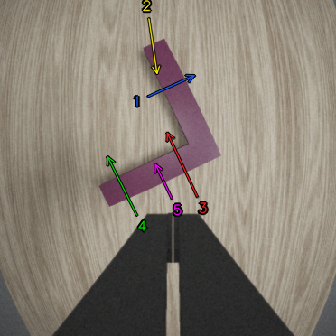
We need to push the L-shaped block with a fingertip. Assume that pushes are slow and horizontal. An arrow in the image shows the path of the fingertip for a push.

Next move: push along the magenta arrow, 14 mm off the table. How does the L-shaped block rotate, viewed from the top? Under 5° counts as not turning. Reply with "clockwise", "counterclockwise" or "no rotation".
clockwise
